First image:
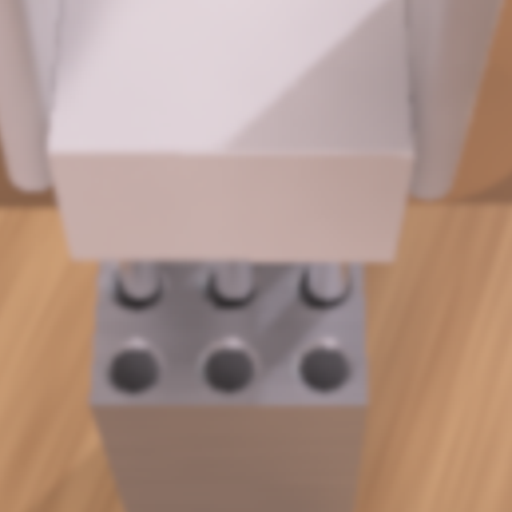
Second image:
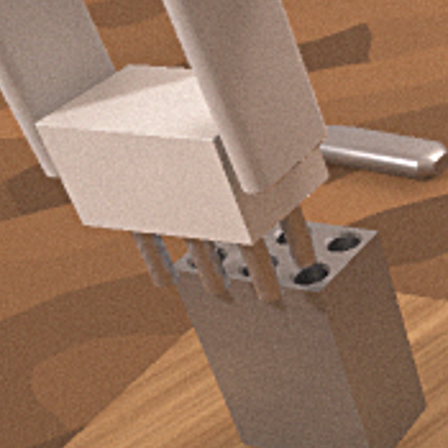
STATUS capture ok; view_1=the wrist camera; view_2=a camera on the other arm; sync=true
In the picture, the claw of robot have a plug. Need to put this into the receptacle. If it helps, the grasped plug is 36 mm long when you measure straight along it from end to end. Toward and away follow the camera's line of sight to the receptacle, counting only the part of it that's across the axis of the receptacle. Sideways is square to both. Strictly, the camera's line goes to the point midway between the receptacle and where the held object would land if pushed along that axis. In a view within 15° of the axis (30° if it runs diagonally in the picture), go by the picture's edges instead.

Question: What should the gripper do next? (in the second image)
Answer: Shift the plug 8.2 mm right and 7.6 mm to the far side. Then push it straight in.
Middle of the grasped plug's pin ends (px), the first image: (235, 242)
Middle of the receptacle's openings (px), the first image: (229, 325)
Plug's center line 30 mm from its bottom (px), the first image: (233, 90)
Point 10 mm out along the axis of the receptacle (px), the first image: (225, 284)
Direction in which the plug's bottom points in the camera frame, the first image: [0.00, 0.40, 0.92]
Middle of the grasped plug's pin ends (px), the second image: (236, 270)
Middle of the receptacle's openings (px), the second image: (275, 249)
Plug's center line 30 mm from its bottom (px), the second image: (180, 129)
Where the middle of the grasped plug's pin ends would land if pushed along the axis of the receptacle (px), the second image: (240, 279)
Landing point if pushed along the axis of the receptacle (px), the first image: (235, 251)
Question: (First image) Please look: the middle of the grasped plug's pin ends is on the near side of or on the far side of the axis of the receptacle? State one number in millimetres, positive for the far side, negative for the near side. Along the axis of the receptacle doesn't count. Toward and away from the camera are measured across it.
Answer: +11.1
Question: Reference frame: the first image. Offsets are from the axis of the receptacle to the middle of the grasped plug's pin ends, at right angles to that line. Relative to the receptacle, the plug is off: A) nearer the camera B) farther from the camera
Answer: B
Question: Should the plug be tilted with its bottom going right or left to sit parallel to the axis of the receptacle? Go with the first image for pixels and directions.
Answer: Right
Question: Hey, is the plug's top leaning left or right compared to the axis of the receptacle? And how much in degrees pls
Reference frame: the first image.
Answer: Right, 1.8°
